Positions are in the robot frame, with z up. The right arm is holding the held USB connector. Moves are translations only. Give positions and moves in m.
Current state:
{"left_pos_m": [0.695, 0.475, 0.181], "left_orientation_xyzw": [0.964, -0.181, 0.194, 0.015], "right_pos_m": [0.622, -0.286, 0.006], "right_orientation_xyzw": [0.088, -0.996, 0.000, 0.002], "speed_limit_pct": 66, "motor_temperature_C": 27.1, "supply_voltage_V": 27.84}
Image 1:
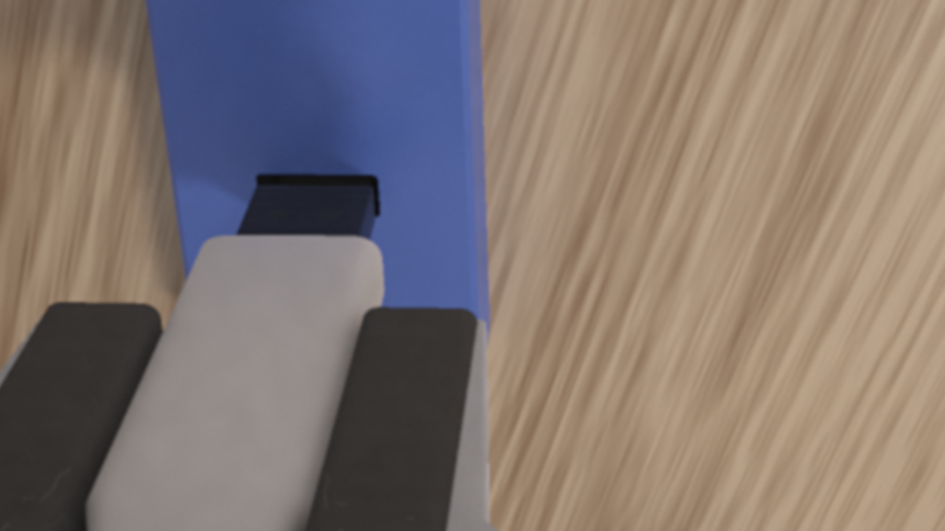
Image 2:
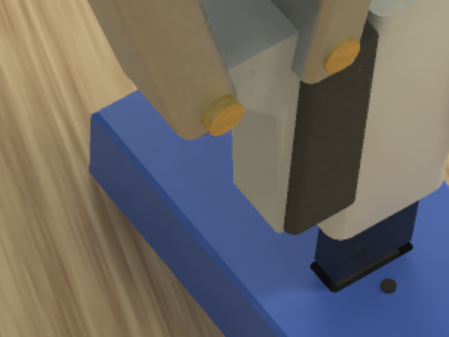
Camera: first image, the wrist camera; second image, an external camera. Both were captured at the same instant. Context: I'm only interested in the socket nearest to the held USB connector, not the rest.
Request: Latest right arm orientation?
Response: [0.088, -0.996, 0.000, 0.002]

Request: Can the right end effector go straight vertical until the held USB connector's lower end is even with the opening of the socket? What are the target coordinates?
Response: [0.622, -0.286, 0.005]
